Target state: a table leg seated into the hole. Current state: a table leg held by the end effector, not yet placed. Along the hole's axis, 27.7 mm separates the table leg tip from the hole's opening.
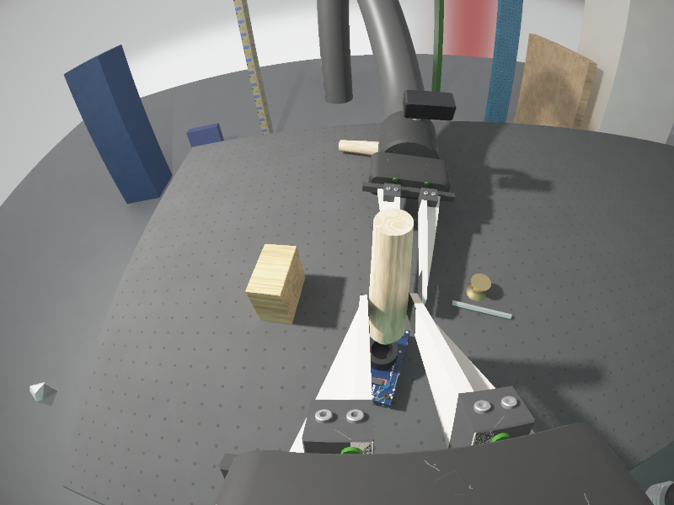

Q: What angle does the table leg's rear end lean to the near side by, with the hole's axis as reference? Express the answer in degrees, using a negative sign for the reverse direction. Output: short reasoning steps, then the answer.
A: If it were straight, the table leg would be seen about 27° from end-on
It's seen about 27° from end-on
Its rear end leans 27 - 27 = 0°
=> 0
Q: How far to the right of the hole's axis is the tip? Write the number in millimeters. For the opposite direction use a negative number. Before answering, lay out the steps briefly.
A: Tip at (385, 335), hole at (382, 349)
Gap along the axis ≈ 27.7 mm
Pushed straight in, it lands at (383, 351)
Its miss has a component of 1.9 px right
Scale that way ≈ 1.28 px/mm
Offset = 1.9 / 1.28 = 1.5 mm
=> 1.5
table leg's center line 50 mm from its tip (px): (388, 295)
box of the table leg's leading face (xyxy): [375, 326, 395, 344]
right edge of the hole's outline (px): (393, 349)
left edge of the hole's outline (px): (371, 348)
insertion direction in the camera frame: [0.09, 0.67, 0.74]
